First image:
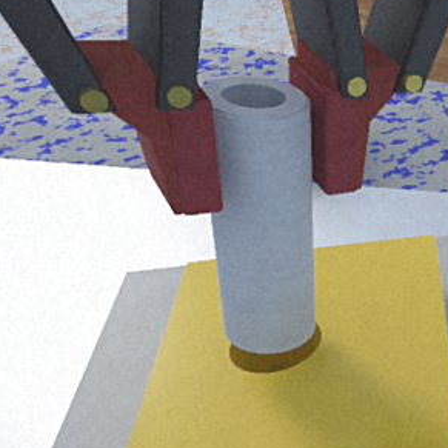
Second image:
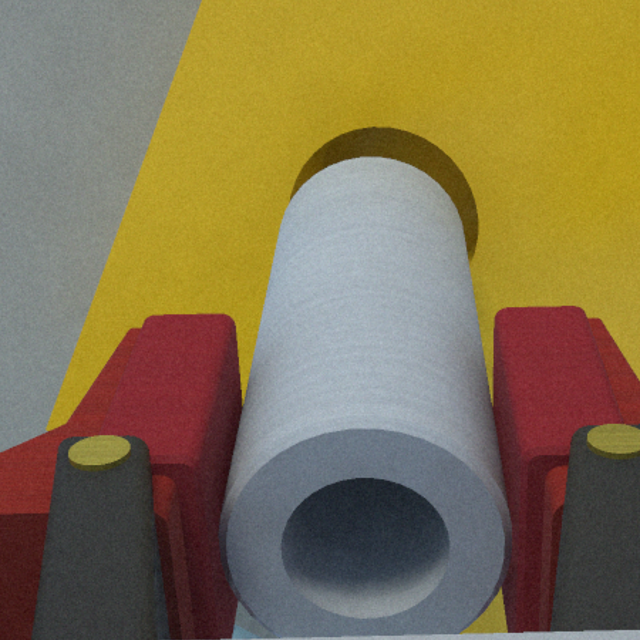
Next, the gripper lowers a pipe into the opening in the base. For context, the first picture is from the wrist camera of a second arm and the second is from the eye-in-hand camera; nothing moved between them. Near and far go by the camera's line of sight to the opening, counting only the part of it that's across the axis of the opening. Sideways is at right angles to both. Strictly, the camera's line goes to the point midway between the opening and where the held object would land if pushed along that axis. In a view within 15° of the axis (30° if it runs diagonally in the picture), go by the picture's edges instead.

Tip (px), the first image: (270, 325)
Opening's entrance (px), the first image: (276, 342)
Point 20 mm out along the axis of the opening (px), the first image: (257, 291)
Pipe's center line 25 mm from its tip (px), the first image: (265, 256)
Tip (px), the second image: (371, 247)
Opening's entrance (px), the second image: (382, 224)
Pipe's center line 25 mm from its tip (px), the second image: (370, 324)
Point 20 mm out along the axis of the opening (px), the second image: (352, 267)
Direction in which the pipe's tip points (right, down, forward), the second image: [-0.02, -0.47, 0.88]
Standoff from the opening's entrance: 7.6 mm
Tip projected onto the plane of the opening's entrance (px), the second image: (382, 232)
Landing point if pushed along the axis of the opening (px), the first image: (277, 344)

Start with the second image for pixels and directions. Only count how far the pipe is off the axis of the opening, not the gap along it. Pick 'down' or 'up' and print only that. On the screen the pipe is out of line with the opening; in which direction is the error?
down

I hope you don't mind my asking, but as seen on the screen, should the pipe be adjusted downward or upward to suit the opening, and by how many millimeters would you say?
Upward, 1.2 mm

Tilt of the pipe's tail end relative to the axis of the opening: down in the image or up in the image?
Down

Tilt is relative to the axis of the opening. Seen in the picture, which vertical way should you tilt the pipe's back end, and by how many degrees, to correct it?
Up, 4°

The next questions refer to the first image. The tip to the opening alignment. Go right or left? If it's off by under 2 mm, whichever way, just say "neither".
neither

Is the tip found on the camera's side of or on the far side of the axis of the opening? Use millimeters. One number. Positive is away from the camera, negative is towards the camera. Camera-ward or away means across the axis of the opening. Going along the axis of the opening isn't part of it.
-1.2
